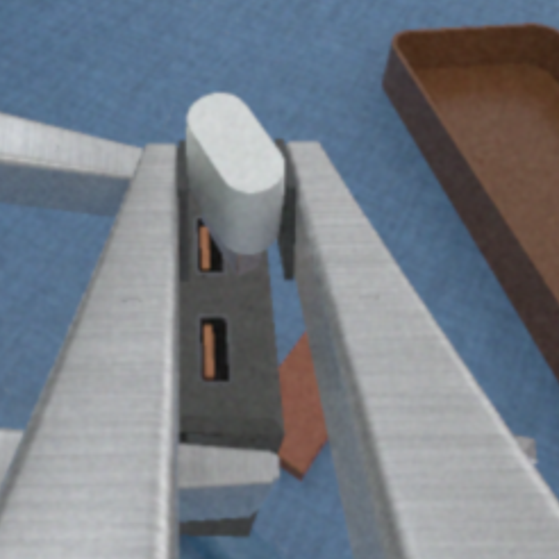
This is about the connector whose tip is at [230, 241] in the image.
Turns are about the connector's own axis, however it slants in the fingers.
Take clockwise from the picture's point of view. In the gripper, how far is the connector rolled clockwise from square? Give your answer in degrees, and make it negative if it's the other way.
-28

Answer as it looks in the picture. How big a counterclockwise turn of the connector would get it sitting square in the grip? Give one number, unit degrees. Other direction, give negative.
-28

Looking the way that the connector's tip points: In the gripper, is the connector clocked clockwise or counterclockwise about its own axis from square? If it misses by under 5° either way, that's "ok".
Counterclockwise

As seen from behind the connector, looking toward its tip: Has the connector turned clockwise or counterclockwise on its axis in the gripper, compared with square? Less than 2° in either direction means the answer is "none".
Counterclockwise
